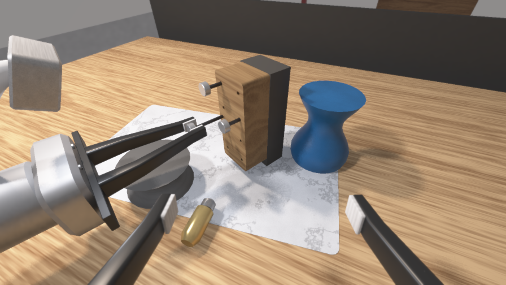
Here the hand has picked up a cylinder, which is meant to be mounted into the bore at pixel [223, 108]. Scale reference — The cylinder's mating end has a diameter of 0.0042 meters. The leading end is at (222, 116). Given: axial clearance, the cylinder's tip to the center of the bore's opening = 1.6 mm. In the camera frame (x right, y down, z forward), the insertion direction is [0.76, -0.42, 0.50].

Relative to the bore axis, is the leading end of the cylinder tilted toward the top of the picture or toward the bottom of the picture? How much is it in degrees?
0.0 degrees
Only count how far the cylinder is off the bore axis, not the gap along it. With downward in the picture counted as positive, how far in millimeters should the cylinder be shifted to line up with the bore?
-9 mm
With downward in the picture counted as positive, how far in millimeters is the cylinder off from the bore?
+9 mm
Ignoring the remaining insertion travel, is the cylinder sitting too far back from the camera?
Yes.
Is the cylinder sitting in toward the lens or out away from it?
out
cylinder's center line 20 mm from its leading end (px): (208, 122)
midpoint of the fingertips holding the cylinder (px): (199, 125)
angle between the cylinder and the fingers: 0.2 degrees
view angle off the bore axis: 63.9 degrees
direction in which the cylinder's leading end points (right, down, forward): [0.76, -0.42, 0.50]
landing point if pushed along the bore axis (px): (223, 115)
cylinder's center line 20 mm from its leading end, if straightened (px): (208, 122)
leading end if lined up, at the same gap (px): (222, 108)
